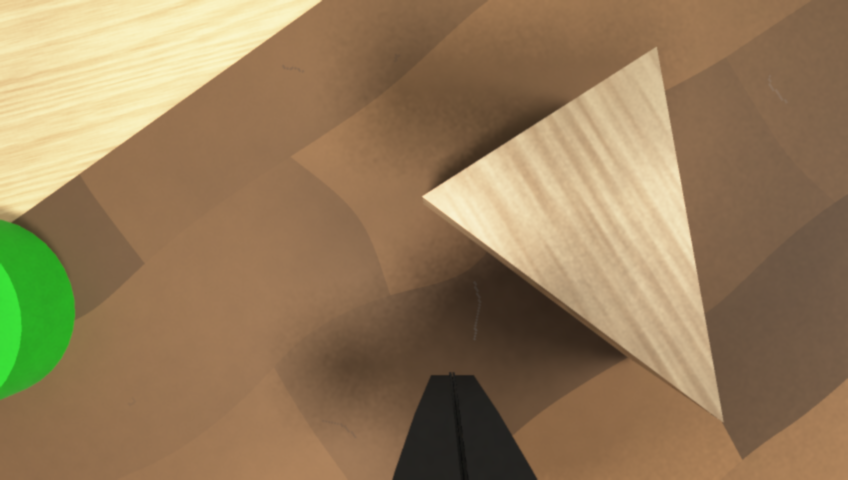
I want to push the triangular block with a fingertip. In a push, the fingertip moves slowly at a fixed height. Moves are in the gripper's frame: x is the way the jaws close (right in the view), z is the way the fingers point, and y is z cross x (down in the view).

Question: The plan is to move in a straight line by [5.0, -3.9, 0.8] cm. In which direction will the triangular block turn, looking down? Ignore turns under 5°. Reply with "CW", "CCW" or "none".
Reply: CCW

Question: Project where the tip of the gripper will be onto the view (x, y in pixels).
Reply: [636, 242]

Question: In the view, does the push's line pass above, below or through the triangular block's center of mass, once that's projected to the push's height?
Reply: Below it

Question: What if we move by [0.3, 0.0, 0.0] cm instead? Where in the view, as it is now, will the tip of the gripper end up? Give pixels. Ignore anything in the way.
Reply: [461, 387]

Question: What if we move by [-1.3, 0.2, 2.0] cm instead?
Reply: [406, 356]

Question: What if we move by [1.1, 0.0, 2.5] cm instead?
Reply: [479, 343]

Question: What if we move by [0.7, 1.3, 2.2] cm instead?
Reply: [467, 383]

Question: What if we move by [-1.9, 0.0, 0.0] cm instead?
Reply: [383, 388]
